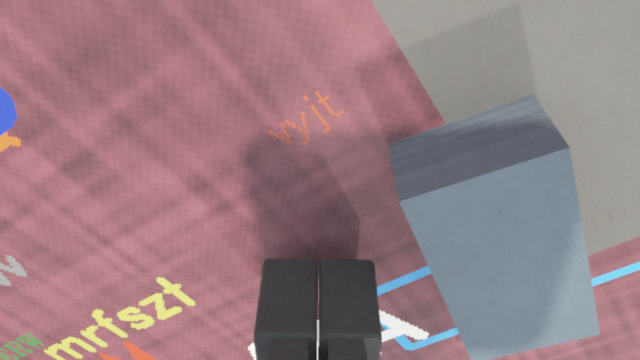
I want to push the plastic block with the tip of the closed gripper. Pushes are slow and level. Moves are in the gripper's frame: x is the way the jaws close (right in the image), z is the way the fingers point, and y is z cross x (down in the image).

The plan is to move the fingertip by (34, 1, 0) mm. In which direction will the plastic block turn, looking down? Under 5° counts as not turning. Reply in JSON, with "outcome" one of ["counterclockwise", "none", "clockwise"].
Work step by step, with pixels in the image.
The push goes from (318, 287) to (490, 292).
In the image, it goes mostly right.
The center of mass is at (499, 243). Projected to the push's height, it's at (496, 236).
The push's line passes below the center of mass.
Pushing right, below the center of mass, turns it counterclockwise.
Answer: {"outcome": "counterclockwise"}

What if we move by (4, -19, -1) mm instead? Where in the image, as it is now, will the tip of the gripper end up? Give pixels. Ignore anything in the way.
(342, 219)

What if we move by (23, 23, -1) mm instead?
(420, 357)

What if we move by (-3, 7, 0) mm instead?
(301, 310)

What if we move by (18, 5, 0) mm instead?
(409, 305)

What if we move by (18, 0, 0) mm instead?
(413, 288)
